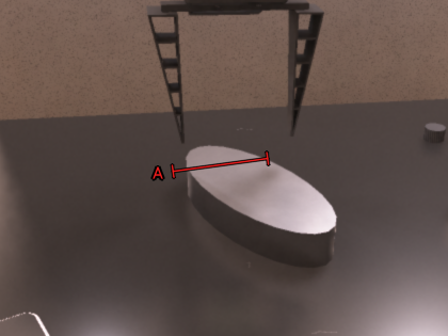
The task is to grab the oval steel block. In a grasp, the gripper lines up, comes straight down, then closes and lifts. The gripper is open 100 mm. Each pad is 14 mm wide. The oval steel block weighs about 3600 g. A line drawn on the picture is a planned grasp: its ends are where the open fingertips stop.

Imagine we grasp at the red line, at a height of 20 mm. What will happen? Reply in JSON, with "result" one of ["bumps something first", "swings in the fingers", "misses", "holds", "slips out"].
{"result": "slips out"}
